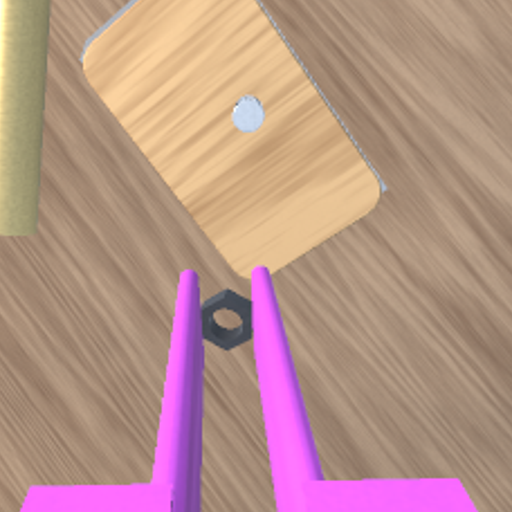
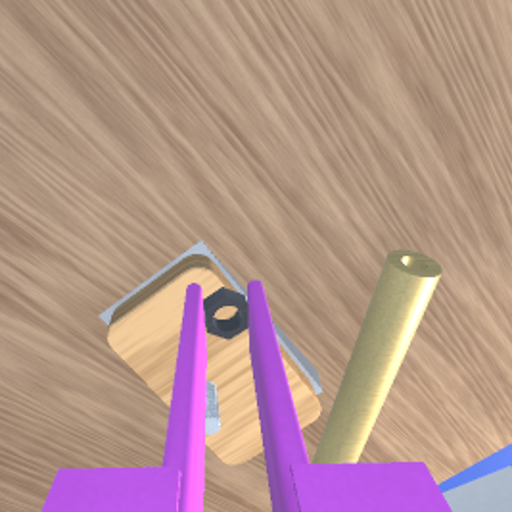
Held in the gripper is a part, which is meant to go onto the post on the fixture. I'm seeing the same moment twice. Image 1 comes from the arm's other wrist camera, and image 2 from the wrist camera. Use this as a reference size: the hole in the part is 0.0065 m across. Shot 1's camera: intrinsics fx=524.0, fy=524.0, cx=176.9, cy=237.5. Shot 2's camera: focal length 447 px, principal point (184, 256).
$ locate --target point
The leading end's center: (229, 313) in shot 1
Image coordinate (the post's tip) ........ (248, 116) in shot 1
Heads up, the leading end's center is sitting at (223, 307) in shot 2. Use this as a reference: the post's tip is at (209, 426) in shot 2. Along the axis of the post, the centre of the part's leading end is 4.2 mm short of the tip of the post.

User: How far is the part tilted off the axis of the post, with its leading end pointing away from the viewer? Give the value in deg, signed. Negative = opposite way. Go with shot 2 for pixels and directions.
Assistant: -2.4

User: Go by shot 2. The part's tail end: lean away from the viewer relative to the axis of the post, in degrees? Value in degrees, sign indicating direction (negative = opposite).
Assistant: +2.4

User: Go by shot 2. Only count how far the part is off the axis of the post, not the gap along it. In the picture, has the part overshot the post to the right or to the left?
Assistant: It has overshot to the right.

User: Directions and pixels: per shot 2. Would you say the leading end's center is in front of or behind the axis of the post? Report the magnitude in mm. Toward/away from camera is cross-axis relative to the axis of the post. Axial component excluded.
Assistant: in front, 37.3 mm

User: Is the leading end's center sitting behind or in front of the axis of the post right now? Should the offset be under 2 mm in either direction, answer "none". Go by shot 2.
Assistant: in front

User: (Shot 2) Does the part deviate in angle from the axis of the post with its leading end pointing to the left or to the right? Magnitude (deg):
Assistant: left, 4.9°
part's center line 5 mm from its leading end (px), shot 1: (225, 324)
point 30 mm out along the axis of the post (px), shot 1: (248, 138)
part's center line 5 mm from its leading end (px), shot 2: (227, 318)
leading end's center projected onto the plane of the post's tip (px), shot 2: (222, 299)
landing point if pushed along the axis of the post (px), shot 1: (229, 304)
